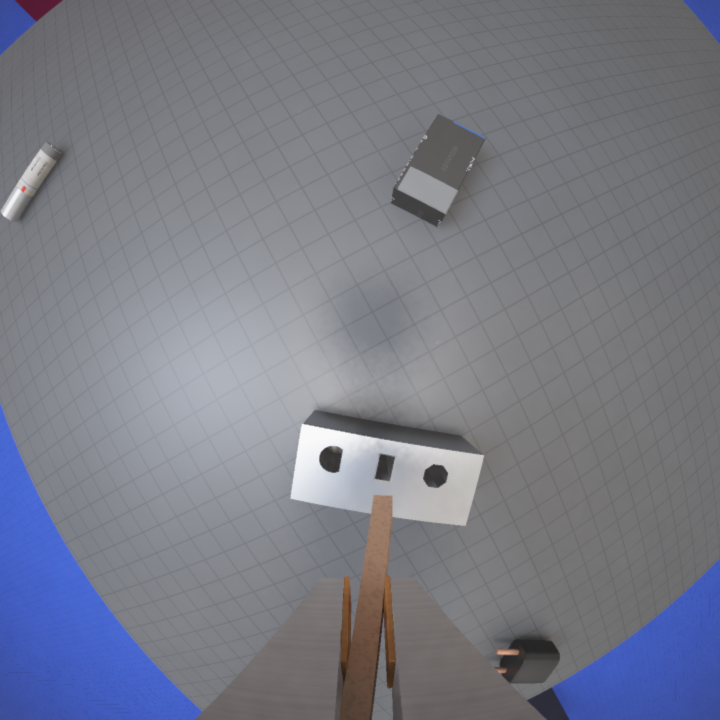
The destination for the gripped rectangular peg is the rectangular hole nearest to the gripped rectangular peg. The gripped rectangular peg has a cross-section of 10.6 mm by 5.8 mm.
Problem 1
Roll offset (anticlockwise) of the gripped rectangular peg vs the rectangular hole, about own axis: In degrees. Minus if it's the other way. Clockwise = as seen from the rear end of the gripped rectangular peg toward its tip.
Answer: 11

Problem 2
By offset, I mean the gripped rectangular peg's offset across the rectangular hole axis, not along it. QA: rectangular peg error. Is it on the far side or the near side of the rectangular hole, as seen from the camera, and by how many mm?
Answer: Near side, 1.8 mm

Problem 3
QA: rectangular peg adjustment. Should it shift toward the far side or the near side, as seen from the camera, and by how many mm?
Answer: Far side, 1.8 mm

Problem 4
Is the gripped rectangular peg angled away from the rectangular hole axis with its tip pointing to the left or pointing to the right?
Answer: Right

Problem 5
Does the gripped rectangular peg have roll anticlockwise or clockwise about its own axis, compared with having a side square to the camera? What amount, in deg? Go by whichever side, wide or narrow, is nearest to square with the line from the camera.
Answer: Anticlockwise, 5°

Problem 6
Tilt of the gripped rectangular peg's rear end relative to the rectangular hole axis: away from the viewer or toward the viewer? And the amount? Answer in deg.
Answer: Away, 20°

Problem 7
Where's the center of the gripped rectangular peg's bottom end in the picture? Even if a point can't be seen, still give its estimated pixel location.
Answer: (383, 507)

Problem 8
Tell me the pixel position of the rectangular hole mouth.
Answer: (385, 468)

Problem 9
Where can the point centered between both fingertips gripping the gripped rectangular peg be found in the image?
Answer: (367, 594)

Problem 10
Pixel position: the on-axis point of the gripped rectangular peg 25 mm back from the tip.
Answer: (376, 569)

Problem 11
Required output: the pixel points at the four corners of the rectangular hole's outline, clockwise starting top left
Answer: (379, 454), (395, 457), (390, 481), (374, 479)

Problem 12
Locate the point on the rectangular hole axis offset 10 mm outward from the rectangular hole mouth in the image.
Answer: (386, 475)

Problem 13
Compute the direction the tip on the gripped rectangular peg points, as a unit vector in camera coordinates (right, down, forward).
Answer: [0.12, -0.38, 0.92]

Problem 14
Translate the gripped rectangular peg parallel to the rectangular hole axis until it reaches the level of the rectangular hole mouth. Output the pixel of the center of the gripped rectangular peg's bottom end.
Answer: (378, 465)

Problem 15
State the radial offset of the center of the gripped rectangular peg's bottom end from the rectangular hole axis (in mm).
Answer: 3.3 mm
